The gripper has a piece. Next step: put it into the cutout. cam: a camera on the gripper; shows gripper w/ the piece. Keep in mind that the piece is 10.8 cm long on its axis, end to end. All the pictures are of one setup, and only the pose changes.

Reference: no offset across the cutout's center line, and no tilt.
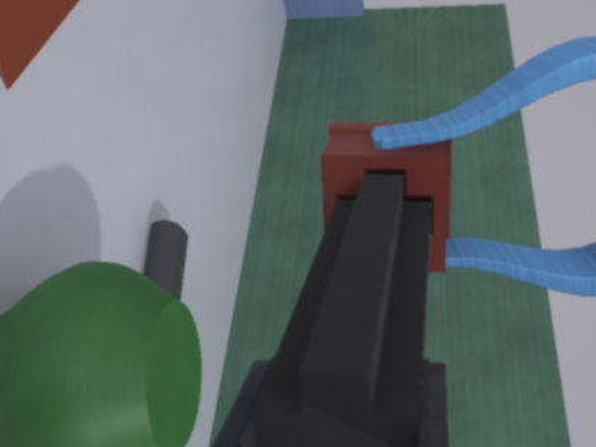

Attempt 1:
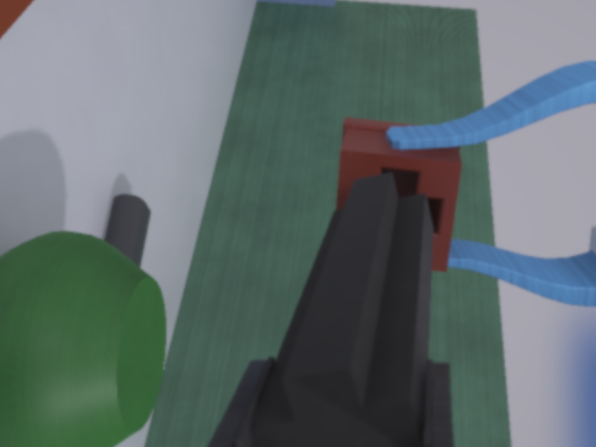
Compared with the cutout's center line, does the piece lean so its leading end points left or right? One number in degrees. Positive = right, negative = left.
2.5
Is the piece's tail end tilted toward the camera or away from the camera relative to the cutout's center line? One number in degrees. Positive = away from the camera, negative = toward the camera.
-0.1
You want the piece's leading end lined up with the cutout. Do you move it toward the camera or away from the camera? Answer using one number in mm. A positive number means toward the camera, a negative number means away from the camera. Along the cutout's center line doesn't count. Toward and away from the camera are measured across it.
-2.4
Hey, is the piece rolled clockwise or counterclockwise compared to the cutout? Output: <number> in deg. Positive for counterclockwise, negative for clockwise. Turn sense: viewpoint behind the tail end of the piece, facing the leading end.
18.7
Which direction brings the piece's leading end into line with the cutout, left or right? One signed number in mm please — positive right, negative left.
3.5
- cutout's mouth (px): x=395, y=213
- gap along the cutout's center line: 11.9 mm

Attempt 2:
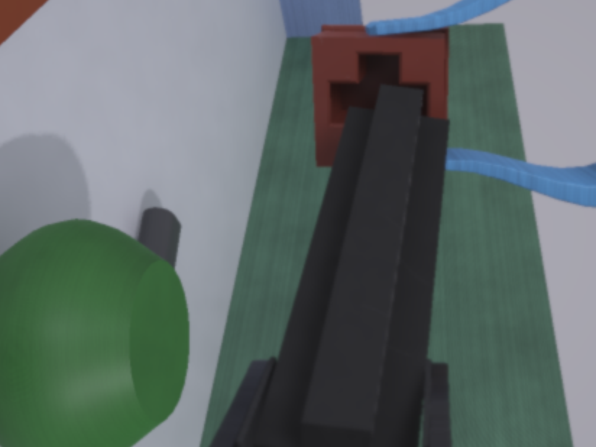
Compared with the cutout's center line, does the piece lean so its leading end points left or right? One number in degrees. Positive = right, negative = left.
3.4
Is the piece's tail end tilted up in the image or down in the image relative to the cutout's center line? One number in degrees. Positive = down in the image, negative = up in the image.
23.3
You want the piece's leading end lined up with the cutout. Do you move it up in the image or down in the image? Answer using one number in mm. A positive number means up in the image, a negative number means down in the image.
5.8
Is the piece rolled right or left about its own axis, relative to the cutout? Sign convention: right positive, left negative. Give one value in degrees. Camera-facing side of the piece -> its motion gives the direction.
6.3
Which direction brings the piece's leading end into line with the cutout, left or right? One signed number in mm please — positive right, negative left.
-6.2
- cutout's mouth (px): x=378, y=104
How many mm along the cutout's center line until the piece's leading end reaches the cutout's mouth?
Can't tell exactly when looking along the axis: probably 1 to 24 mm. A side view would help.
